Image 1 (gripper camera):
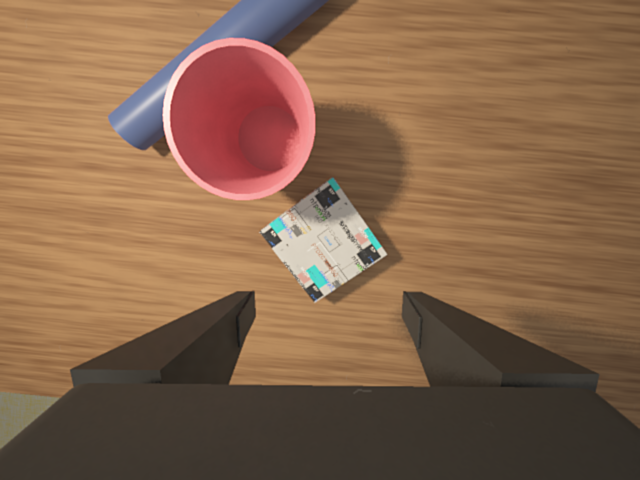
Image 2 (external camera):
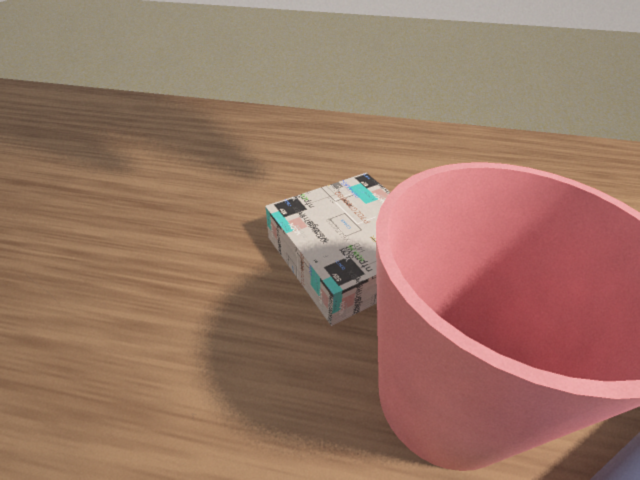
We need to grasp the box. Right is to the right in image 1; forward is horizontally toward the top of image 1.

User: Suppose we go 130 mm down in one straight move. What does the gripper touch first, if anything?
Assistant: The box
